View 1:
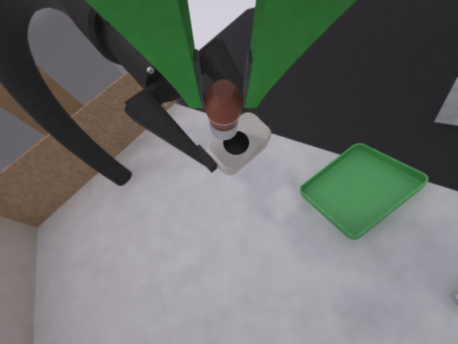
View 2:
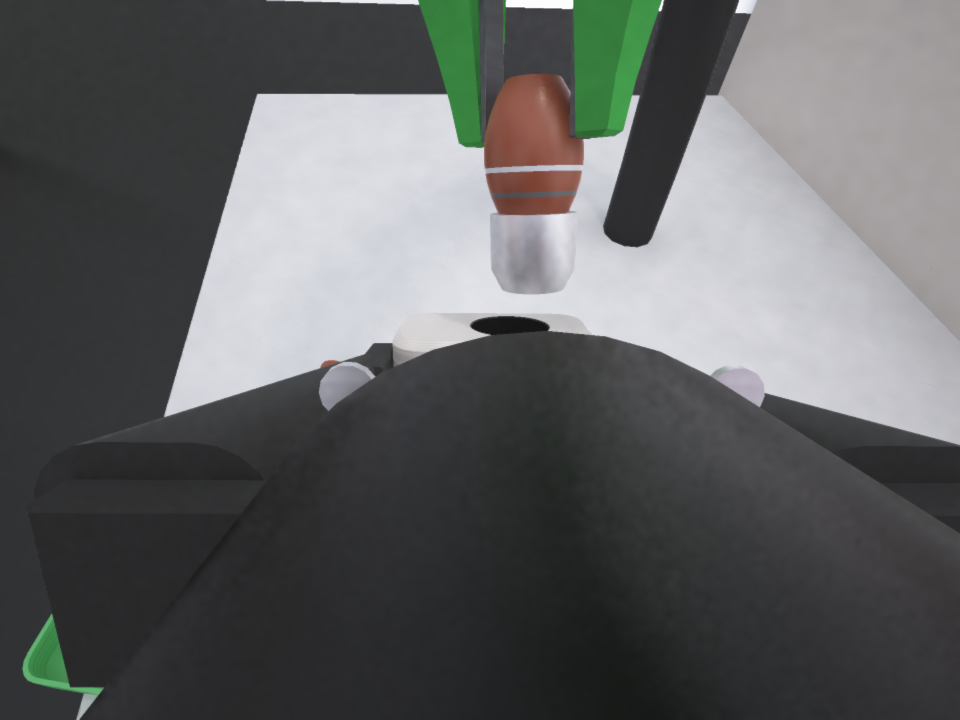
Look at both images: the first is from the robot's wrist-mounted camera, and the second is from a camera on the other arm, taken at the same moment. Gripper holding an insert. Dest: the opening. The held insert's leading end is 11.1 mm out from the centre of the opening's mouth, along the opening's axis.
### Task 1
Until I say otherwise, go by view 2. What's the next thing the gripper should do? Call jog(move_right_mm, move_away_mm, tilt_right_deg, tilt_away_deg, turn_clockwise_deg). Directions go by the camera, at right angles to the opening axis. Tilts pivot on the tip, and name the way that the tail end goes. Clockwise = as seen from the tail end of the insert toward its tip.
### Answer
jog(-5.0, 8.2, 2, 0, 0)
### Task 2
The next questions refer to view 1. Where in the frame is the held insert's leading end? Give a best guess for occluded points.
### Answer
(223, 131)
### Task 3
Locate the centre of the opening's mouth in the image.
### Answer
(236, 142)
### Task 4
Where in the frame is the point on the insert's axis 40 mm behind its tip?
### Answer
(223, 91)
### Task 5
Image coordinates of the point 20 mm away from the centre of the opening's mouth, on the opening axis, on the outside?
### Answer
(236, 129)
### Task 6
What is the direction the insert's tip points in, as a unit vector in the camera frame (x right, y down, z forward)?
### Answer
[-0.02, 0.29, 0.96]
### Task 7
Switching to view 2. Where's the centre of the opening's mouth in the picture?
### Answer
(509, 325)
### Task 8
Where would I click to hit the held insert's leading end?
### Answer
(532, 288)
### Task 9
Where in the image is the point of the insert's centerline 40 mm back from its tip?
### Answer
(533, 89)
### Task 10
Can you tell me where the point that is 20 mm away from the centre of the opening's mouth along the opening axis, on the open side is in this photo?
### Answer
(512, 243)
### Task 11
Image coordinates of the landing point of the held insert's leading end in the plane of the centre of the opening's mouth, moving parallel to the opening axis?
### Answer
(530, 335)
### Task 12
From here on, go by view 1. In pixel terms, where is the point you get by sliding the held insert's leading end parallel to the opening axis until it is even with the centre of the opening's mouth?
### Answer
(224, 138)
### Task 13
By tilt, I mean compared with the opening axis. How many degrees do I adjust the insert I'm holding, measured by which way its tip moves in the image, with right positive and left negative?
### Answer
2°
